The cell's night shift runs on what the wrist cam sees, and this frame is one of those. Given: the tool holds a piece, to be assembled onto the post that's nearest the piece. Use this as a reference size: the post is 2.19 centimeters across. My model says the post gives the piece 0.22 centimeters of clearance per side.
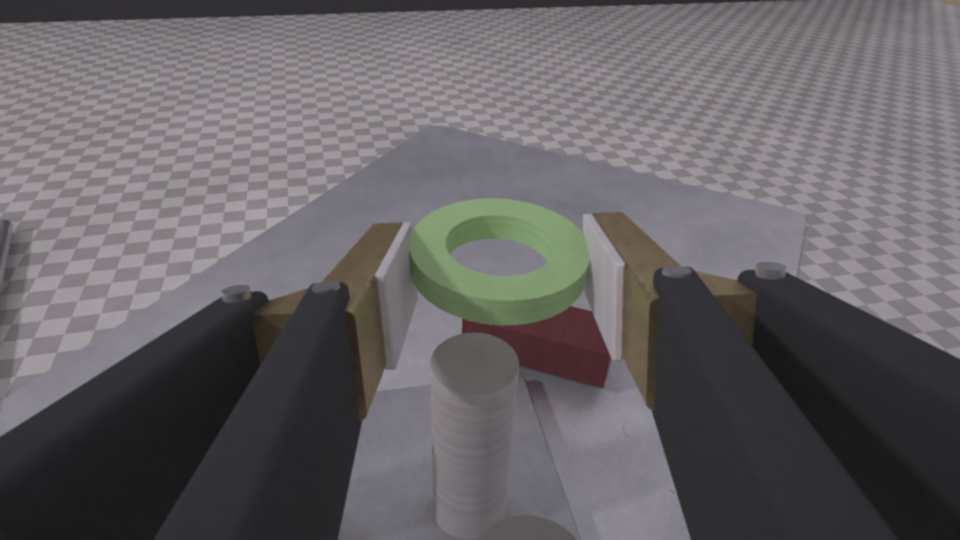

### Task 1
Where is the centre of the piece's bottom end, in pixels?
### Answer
(497, 267)
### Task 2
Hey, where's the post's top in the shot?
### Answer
(474, 362)
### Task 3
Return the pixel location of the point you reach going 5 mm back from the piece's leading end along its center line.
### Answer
(499, 251)
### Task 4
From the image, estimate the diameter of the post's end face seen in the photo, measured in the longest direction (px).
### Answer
88 px
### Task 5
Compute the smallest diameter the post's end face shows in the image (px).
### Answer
62 px
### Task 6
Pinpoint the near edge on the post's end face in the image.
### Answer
(472, 394)
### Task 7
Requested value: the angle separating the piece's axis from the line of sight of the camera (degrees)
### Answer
54 degrees
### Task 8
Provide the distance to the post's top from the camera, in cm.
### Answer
15.6 cm
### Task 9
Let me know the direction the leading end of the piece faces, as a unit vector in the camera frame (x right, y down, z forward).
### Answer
[-0.05, 0.81, 0.59]
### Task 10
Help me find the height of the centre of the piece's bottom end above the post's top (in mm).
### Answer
18.9 mm
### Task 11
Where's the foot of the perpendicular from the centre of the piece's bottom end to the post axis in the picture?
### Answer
(477, 302)
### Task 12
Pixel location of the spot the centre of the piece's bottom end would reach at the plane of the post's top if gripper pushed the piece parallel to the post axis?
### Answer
(494, 325)
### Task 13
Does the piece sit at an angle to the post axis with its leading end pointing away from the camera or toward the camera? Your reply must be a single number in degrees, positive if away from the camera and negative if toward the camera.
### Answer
1
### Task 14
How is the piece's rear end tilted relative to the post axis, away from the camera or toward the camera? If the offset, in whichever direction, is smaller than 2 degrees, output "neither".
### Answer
neither
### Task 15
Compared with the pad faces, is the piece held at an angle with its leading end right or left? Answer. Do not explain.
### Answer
left
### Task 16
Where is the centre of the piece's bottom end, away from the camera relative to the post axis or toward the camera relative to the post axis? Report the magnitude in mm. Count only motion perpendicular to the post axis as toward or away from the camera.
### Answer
away, 14.1 mm
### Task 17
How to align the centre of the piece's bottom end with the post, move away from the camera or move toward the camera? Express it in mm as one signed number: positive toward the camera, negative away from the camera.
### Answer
14.1
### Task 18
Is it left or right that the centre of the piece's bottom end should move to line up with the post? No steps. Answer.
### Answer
left
